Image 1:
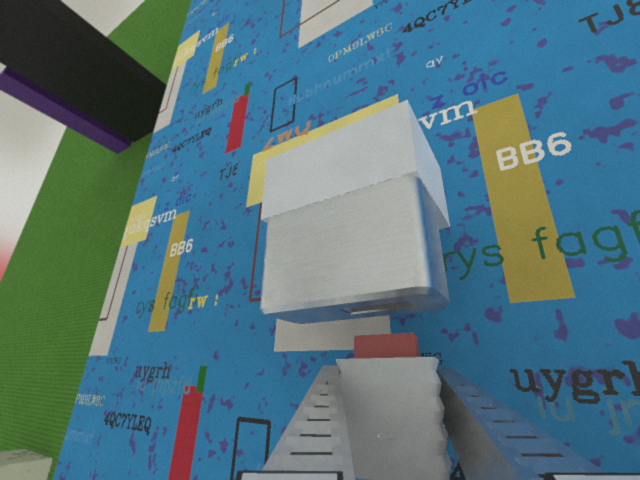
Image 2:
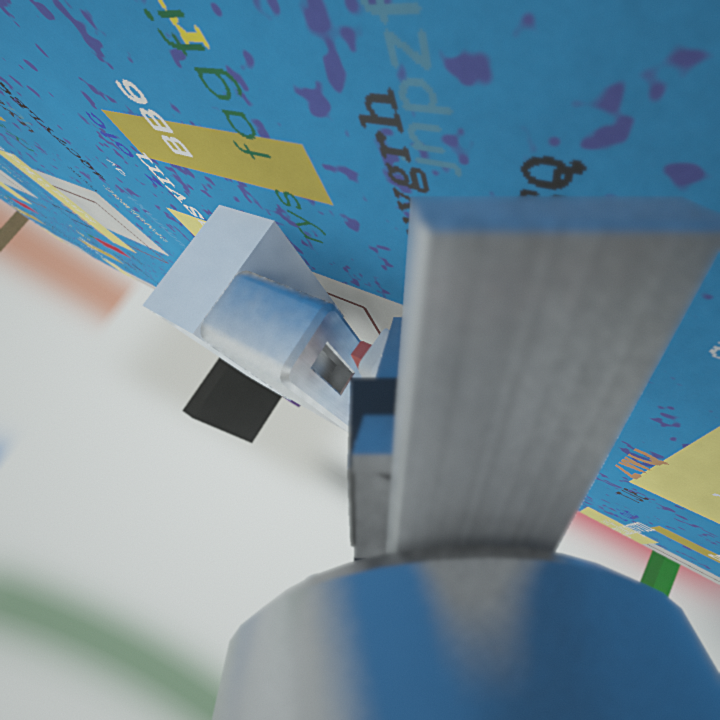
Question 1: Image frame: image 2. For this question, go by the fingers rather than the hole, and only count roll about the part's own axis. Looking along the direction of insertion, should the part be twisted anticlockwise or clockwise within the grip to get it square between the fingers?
clockwise
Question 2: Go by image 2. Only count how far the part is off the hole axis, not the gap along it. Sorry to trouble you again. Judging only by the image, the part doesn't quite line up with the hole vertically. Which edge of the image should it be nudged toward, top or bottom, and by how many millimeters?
Bottom, 5.3 mm
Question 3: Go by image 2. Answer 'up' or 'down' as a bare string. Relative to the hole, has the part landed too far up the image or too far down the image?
up
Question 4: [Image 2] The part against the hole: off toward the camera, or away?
away
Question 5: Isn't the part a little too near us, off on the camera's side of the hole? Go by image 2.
No
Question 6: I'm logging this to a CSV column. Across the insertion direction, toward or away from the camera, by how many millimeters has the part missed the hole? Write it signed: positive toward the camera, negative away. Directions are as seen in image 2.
-1.2
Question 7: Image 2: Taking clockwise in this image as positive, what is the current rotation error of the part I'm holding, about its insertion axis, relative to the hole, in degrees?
+8.2°
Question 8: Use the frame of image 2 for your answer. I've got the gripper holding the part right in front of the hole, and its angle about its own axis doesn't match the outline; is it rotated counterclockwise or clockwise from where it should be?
It's rotated 8.2° clockwise from where it should be.
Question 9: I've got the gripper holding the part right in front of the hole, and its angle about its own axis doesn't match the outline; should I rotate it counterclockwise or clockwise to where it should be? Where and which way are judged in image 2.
Rotate it 8.2° counterclockwise.
